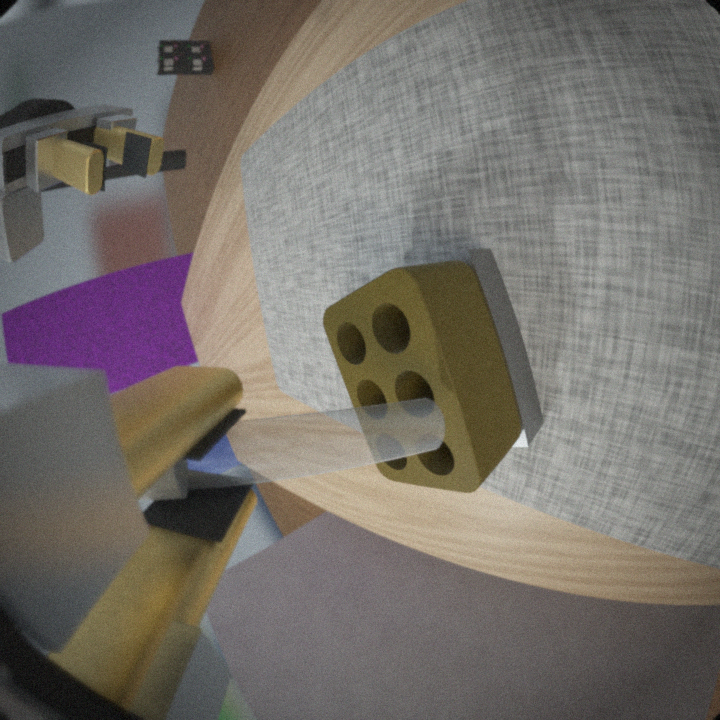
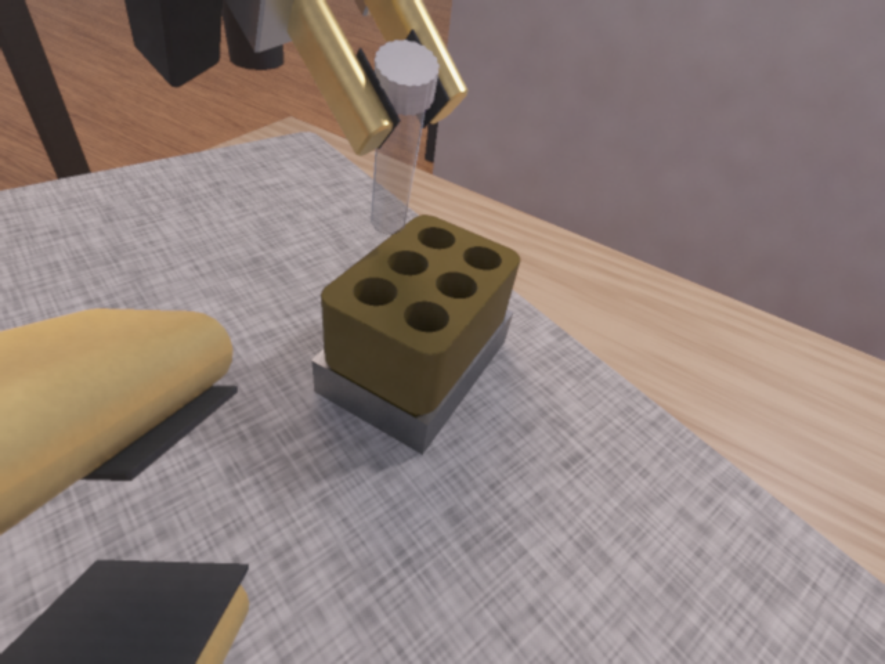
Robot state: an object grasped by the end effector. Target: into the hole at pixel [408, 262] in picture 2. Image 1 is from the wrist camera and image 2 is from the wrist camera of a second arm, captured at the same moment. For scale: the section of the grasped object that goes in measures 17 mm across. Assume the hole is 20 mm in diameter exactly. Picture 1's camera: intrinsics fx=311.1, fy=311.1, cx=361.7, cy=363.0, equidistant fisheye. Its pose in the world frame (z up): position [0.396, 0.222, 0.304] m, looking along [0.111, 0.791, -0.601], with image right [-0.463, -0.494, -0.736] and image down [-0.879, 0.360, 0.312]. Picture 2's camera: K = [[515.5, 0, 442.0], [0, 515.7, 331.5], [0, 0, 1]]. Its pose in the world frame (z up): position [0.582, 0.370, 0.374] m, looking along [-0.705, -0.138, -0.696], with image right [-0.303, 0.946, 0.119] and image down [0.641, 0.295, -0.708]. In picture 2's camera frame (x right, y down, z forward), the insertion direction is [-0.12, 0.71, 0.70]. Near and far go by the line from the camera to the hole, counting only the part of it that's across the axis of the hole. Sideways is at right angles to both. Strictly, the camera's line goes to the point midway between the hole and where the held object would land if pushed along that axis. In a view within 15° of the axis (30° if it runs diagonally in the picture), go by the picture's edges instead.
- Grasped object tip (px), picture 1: (430, 423)
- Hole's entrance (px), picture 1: (413, 394)
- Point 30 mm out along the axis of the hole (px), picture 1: (355, 428)
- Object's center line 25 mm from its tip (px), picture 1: (359, 436)
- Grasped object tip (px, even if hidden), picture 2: (388, 220)
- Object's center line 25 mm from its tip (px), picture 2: (392, 187)
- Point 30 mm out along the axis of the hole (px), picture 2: (413, 208)
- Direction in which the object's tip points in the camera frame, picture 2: [-0.17, 0.40, 0.90]
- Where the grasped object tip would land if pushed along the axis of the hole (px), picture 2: (386, 243)
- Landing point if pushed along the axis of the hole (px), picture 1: (452, 407)
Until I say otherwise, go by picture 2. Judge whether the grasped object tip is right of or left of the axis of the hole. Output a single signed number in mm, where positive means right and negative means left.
-11.1
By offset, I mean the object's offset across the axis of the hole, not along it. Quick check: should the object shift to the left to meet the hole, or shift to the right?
It should shift to the right.
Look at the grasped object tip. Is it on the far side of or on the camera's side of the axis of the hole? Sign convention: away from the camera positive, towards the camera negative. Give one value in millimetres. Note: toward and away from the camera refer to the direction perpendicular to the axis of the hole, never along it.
14.2
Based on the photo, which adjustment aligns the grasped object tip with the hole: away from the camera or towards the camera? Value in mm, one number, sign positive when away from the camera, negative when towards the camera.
-14.2
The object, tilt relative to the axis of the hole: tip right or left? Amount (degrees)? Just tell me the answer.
3 degrees left
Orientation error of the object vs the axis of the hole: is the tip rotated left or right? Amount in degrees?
3 degrees left
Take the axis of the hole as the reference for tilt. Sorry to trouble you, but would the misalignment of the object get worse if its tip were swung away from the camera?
Yes
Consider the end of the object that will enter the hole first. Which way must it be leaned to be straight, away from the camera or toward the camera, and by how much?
Toward the camera, 21°
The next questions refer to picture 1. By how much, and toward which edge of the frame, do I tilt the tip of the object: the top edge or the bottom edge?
20° toward the top edge
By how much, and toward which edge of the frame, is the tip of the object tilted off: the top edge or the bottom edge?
20° toward the bottom edge
